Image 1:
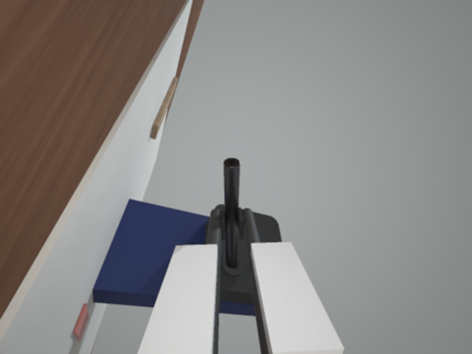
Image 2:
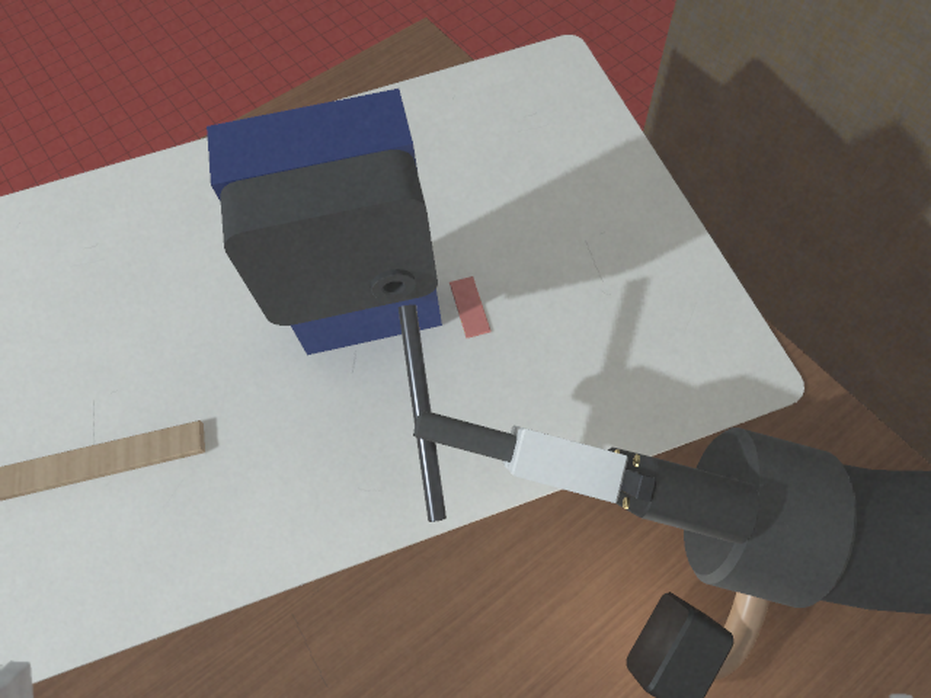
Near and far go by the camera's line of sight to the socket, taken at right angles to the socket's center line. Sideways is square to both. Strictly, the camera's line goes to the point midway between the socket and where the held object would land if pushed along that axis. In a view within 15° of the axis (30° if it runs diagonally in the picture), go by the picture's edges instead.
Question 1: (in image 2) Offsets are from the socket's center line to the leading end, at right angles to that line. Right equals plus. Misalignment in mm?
4.1 mm
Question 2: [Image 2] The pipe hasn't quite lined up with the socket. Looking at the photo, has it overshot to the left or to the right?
It has overshot to the right.
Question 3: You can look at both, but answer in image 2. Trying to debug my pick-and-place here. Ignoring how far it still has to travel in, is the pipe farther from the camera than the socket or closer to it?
Farther
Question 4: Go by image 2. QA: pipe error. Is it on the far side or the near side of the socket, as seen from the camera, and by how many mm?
Far side, 5.0 mm
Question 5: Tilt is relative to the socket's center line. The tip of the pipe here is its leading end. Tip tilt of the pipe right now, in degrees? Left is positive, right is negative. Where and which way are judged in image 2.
-4°
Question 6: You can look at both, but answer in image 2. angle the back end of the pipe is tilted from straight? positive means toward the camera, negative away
-23°
